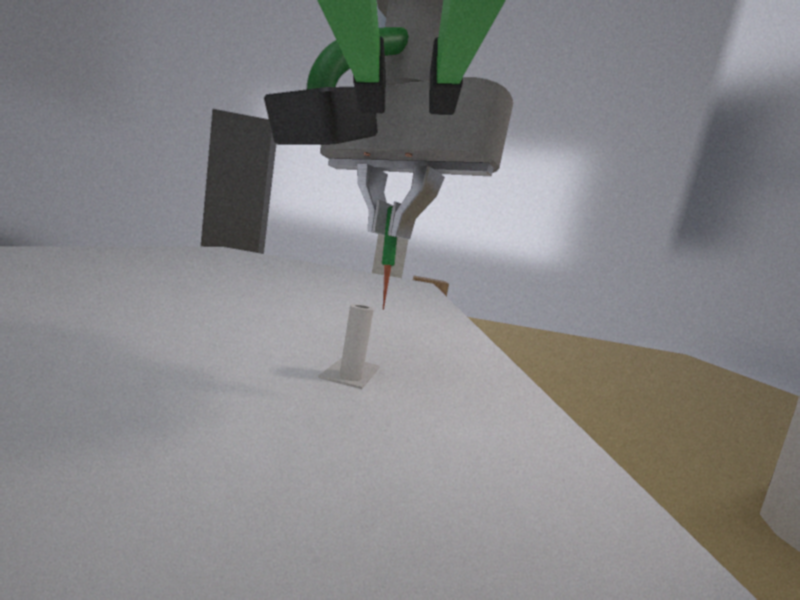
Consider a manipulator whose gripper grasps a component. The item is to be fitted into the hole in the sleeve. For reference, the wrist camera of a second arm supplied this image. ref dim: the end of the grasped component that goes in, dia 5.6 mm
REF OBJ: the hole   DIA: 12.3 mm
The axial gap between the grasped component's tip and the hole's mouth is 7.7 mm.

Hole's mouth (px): [362, 306]
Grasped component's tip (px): [383, 309]
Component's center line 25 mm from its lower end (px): [386, 275]
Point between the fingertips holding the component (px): [388, 235]
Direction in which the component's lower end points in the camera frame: [-0.10, 0.99, -0.09]
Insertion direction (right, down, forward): [-0.17, 0.97, 0.15]
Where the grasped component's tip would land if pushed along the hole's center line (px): [381, 319]
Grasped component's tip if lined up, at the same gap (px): [363, 297]
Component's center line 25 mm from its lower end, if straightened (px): [389, 275]
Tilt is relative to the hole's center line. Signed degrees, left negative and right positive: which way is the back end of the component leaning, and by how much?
-3°
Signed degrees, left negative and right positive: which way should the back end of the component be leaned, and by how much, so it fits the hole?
+3°
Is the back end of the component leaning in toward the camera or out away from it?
away
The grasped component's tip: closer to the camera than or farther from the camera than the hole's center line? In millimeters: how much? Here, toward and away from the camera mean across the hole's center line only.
Hard to tell from this view: probably between 54.0 mm closer and 35.0 mm closer. A closer look or another angle would help.
